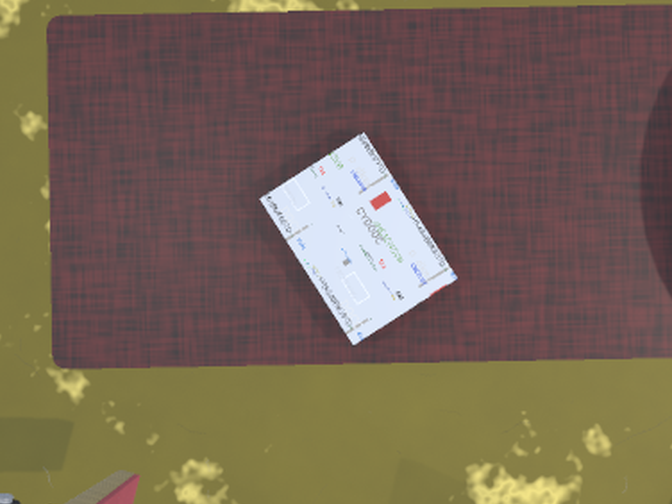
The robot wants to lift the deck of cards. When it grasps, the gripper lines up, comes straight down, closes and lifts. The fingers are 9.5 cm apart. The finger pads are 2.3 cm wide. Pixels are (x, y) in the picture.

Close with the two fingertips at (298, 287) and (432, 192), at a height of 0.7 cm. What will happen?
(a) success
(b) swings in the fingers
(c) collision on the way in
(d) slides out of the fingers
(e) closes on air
a
